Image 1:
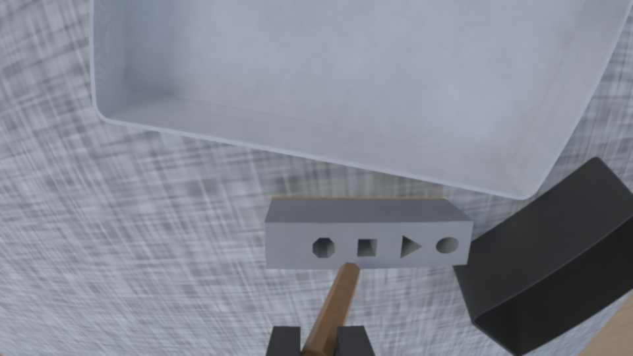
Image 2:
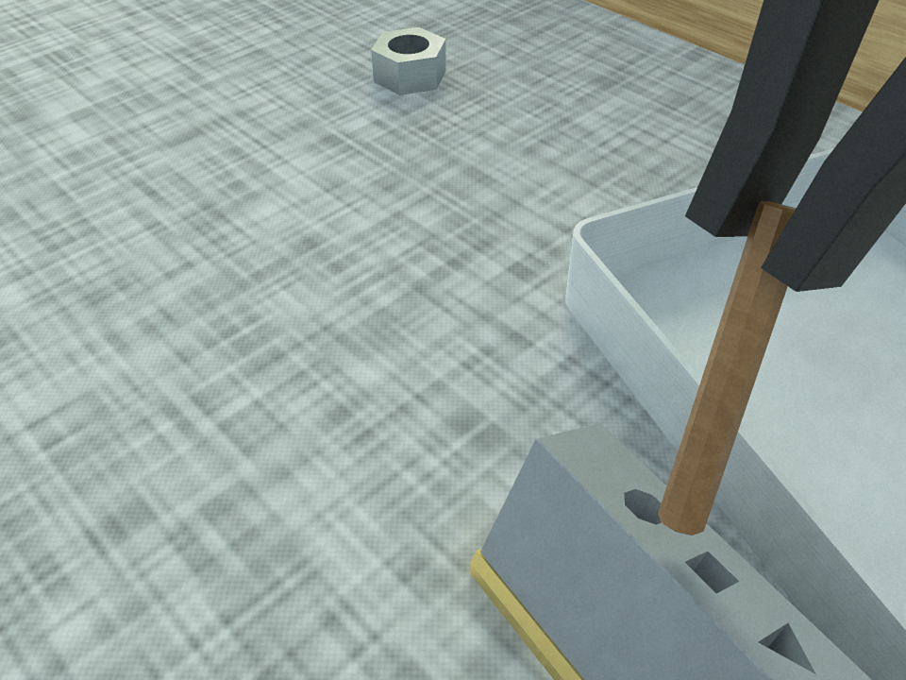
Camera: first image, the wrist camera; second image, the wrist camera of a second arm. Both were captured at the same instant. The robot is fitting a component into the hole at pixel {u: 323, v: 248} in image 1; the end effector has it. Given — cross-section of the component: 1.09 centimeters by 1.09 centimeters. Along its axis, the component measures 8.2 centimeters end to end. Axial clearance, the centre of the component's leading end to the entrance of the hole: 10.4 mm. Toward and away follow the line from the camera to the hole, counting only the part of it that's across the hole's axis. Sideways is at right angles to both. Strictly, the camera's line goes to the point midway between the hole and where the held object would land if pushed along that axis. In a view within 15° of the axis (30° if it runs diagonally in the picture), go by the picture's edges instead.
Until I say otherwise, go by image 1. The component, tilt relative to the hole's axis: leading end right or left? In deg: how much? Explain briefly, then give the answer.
Leading end at [350, 271]
50 mm back along its center line: [332, 317]
If it were straight, that would be at [363, 326]
The difference has a component of 28.6 px left
At about 2.41 px/mm, that's 28.6 / 2.41 = 11.9 mm
Its back end leans asin(11.9 / 50) = 14° that way, so its leading end points right
So: Right, 14 deg

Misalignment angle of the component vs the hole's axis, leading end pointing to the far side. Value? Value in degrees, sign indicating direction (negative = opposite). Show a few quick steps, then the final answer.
Leading end at [350, 271]
50 mm back along its center line: [332, 317]
If it were straight, that would be at [363, 326]
The difference has a component of 11.5 px to the near side
At about 1.88 px/mm, that's 11.5 / 1.88 = 6.1 mm
Its back end leans asin(6.1 / 50) = 7° that way, so its leading end points to the far side
So: +7

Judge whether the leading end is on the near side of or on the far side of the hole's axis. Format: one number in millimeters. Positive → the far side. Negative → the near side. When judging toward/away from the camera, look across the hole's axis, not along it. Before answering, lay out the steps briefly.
Image 1: leading end at [350, 271], hole at [323, 248]
Image 2: leading end at [679, 524], hole at [645, 506]
Let g be the gap along the axis, d the offset away from image 1's camera, and s the offset to the right in image 1
s ≈ 11.9 mm
In image 1 it looks 14.4 mm out along the axis: 0.41 g + 0.91 d - 0.07 s = 14.4
In image 2 it looks 0.8 mm out along the axis: 0.83 g - 0.55 d - 0.11 s = 0.8
Solving: g = 10.5 mm, d = 12.0 mm
So: +12.0

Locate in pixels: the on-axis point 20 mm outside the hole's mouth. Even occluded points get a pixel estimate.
[325, 264]

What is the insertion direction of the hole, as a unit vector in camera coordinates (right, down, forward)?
[-0.03, -0.22, 0.97]

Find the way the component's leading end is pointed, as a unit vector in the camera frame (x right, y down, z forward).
[0.23, -0.14, 0.96]

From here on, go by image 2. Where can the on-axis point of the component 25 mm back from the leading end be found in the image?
[709, 434]

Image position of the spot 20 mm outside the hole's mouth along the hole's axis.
[678, 452]

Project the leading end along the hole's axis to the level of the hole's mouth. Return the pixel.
[661, 552]

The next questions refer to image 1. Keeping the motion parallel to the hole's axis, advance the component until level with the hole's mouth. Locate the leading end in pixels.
[348, 263]
